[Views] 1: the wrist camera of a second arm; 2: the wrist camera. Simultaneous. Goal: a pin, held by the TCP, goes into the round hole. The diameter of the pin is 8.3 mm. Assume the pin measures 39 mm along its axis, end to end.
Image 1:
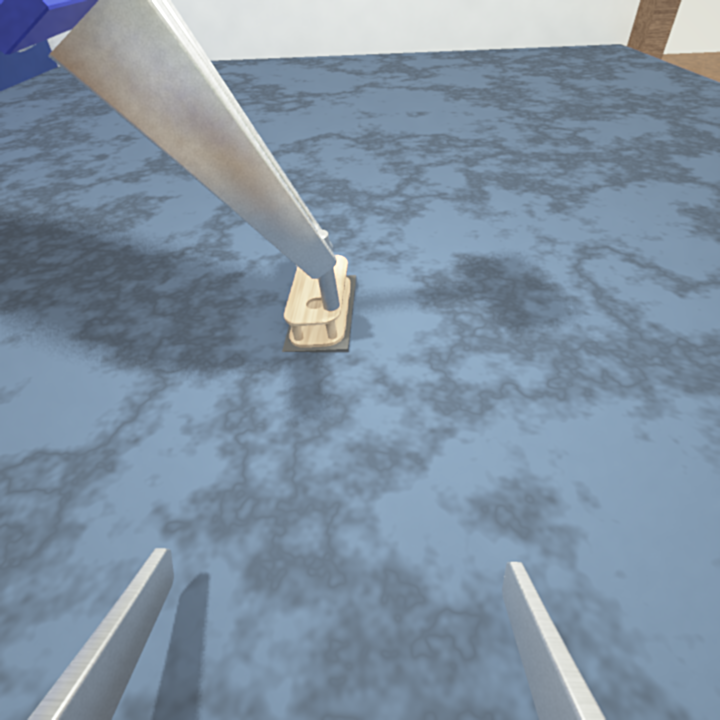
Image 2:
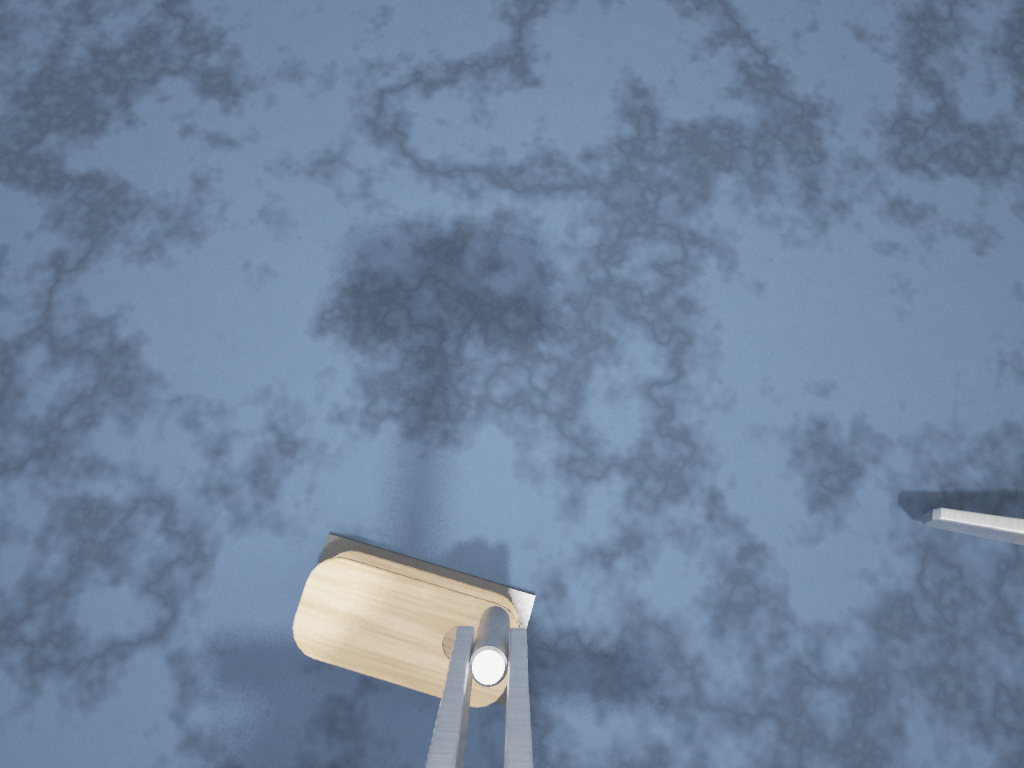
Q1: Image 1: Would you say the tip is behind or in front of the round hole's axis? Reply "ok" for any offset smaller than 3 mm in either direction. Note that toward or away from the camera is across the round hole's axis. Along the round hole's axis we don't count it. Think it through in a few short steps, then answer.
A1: Image 1: tip at [331, 307], round hole at [315, 303]
Image 2: tip at [495, 621], round hole at [460, 644]
Let g be the gap along the axis, d the offset away from image 1's camera, and s the offset to the right in image 1
s ≈ 7.4 mm
In image 1 it looks -3.4 mm out along the axis: 0.83 g + 0.56 d - 0.01 s = -3.4
In image 2 it looks 7.3 mm across the axis (right is positive): -0.96 d - 0.26 s = 7.3
Solving: g = 2.5 mm, d = -9.6 mm
Final answer: In front
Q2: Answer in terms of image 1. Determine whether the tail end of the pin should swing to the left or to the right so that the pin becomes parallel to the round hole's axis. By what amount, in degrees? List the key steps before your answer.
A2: Tip at [331, 307]
10 mm back along its center line: [328, 289]
If it were straight, that would be at [328, 289]
The difference has a component of 0.0 px to the left
At about 2.12 px/mm, that's 0.0 / 2.12 = 0.0 mm
Its tail end leans asin(0.0 / 10) = 0° that way
Final answer: 0°
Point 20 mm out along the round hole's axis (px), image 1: [308, 268]
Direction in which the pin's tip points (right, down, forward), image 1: [0.11, 0.74, 0.66]
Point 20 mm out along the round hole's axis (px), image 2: [452, 667]
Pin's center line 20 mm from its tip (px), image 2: [492, 641]
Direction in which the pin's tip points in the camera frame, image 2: [0.00, 0.15, 0.99]
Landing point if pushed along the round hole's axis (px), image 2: [495, 618]
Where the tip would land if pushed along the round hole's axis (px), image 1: [332, 311]
